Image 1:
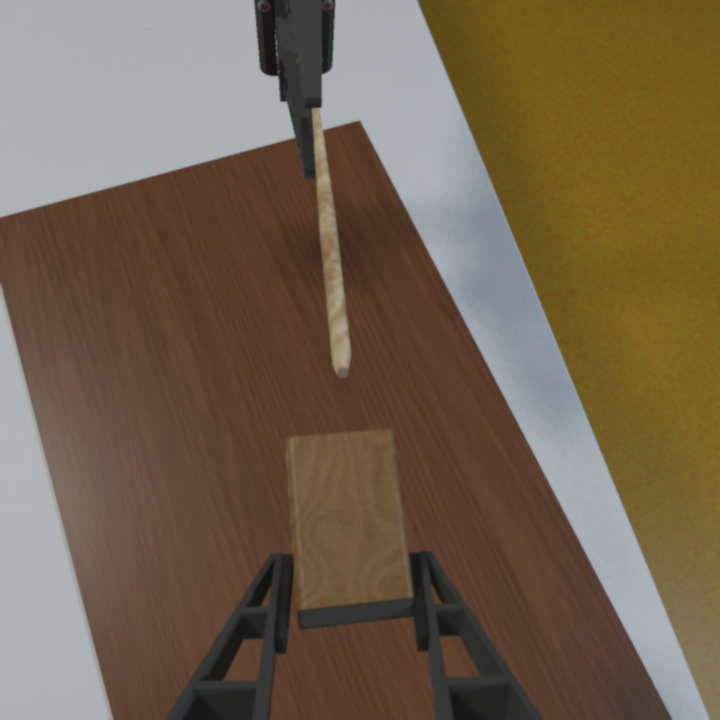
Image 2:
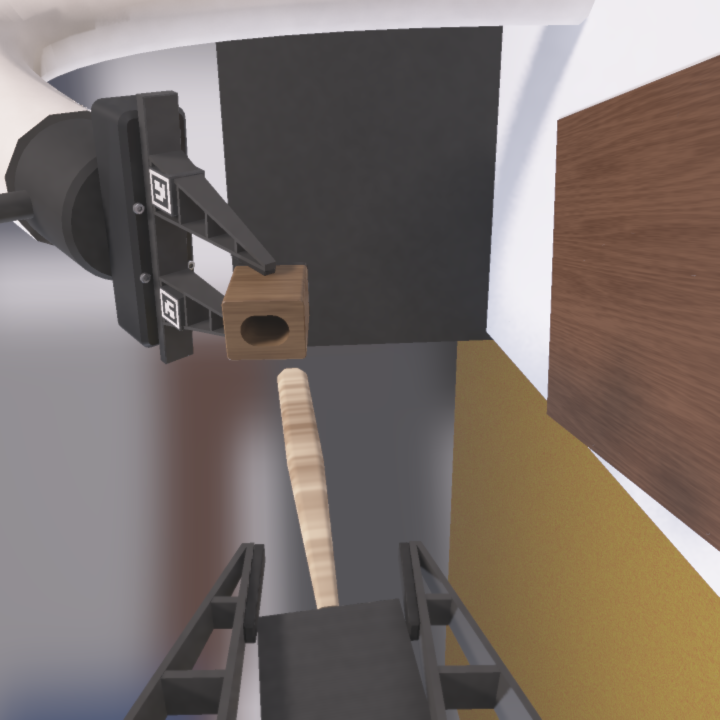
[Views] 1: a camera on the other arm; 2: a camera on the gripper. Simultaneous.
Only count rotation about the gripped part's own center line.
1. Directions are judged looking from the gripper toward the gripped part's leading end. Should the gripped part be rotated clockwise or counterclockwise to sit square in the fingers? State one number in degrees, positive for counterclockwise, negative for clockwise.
-1
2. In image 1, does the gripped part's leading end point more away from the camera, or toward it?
toward
